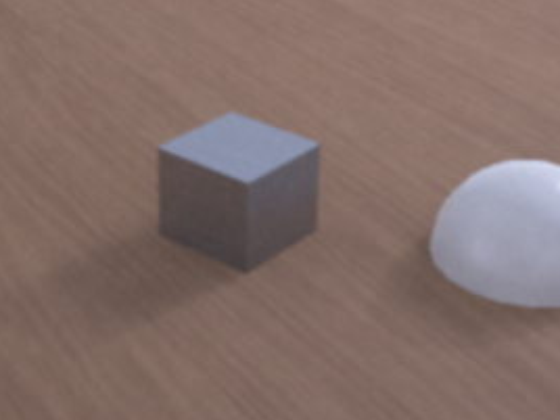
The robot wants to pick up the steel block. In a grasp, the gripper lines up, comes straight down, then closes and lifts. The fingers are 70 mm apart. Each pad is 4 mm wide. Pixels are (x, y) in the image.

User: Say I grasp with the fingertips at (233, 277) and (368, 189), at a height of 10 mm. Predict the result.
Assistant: The fingers miss it, and close on air.
